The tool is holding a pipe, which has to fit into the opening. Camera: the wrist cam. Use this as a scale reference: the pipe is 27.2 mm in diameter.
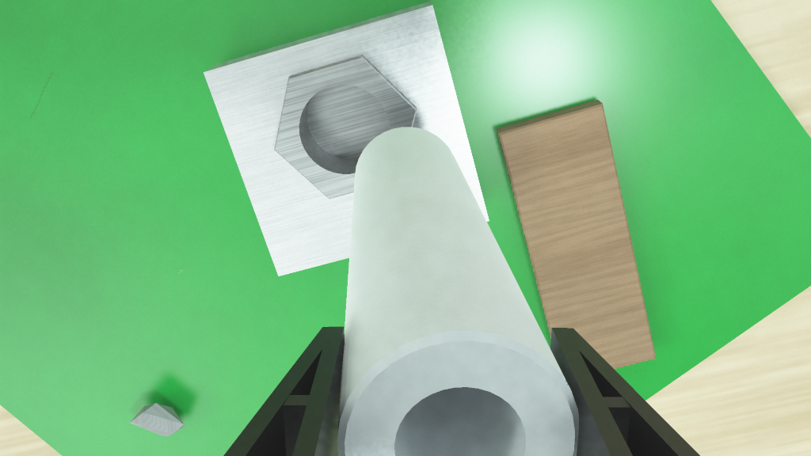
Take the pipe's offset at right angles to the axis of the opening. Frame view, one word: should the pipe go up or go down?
up
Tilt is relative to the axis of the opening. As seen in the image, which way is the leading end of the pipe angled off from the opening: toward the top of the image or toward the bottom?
bottom
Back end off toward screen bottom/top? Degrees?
Toward screen top, 2°
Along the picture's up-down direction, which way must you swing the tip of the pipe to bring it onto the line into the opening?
Upward
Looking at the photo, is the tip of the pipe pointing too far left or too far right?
It's pointing too far left.
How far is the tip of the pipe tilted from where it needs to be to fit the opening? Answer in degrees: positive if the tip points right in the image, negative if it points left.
-3°
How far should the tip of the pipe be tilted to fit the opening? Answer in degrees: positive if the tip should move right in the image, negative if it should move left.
+3°
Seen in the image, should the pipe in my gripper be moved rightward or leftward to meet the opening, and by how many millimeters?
Leftward, 19.1 mm
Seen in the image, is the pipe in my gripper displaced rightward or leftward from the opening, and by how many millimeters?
Rightward, 19.1 mm
